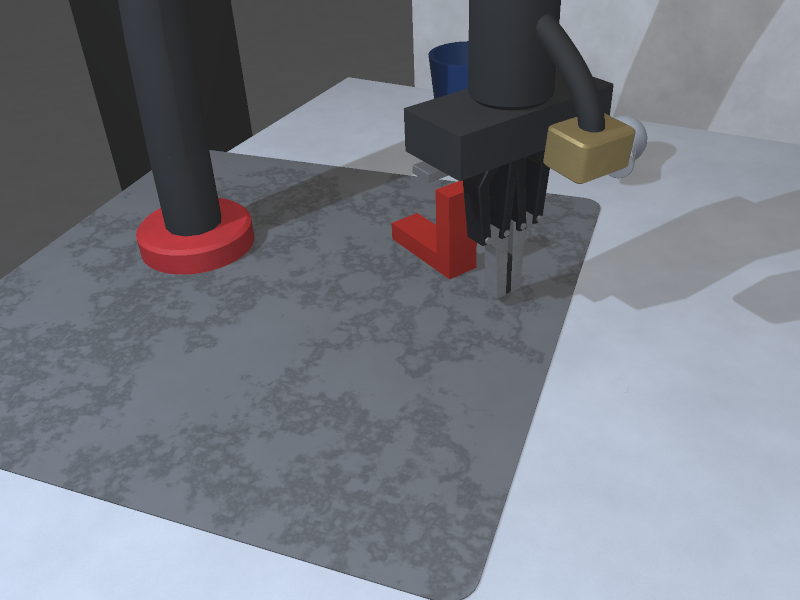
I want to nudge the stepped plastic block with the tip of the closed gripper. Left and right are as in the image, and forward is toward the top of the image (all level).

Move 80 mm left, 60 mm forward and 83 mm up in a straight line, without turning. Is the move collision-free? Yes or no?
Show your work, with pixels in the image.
Path of the gripper's tip: (502, 289) to (382, 146)
Height above the table: 9 mm to 92 mm
After 51 mm, a finger hits the stepped plastic block at (453, 228).
Answer: No
